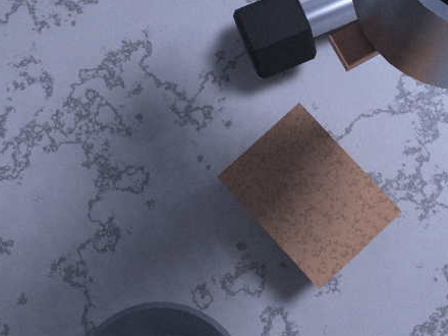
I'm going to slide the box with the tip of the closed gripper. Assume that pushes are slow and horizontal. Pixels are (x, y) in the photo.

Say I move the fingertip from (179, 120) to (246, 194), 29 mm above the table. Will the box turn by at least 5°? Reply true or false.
true
